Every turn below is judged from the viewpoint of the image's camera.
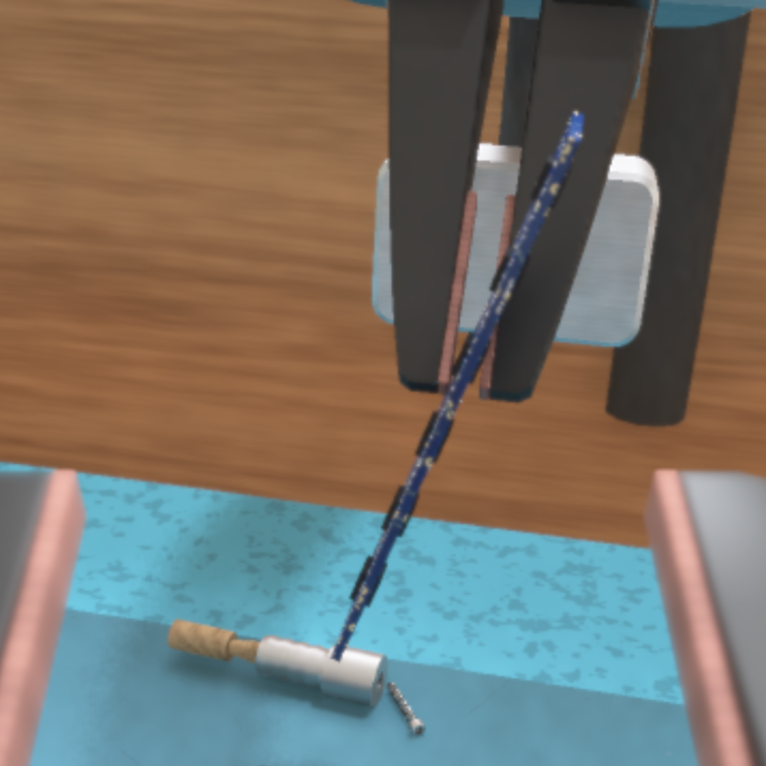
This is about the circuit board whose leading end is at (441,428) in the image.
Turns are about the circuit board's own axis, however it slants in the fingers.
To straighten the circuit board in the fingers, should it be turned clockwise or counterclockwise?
Counterclockwise
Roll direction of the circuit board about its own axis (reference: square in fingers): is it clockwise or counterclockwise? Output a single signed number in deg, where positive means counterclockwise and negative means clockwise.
-18.6
